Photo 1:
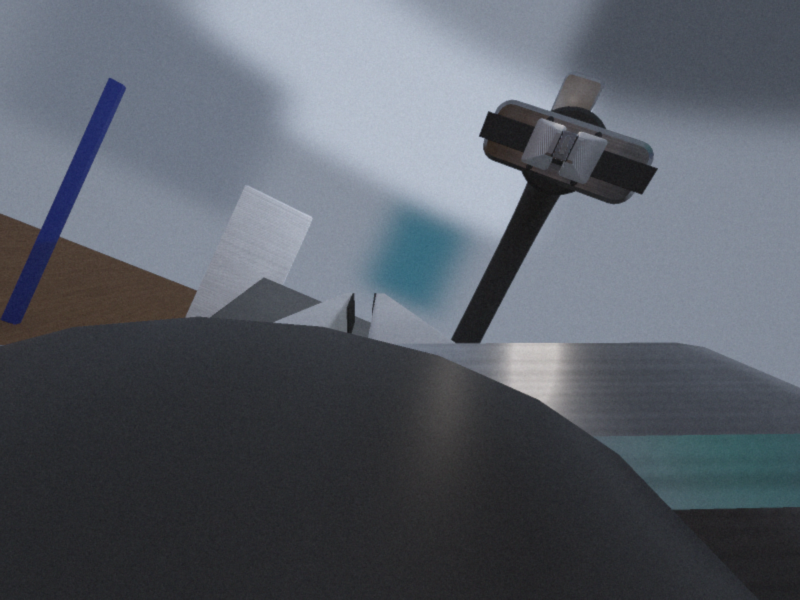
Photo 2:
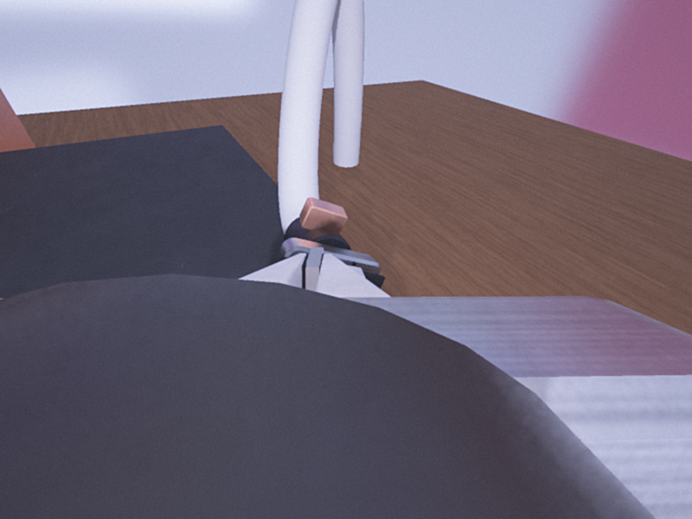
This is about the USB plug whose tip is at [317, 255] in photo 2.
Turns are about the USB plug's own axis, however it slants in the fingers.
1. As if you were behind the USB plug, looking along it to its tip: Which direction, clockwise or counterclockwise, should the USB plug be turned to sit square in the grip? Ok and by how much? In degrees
counterclockwise, 1.3°
